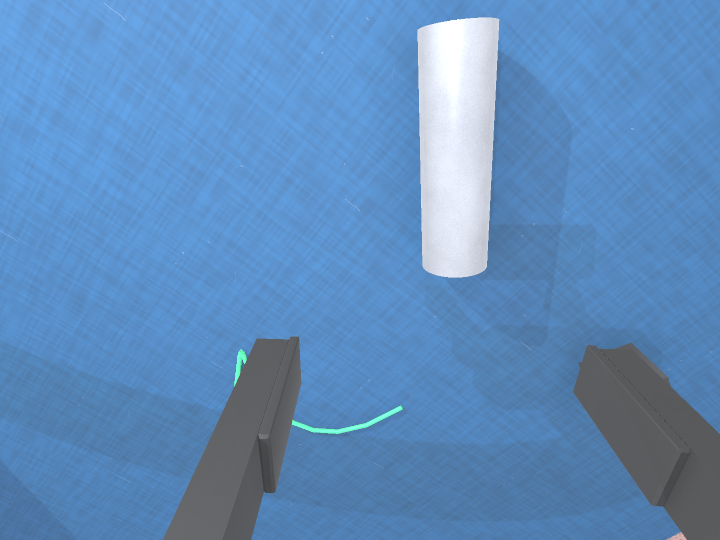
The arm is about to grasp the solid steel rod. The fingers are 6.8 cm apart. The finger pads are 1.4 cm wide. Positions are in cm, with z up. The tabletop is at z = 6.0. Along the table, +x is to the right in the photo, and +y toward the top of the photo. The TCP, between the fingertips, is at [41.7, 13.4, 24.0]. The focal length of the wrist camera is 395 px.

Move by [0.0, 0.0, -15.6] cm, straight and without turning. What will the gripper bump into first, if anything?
The solid steel rod
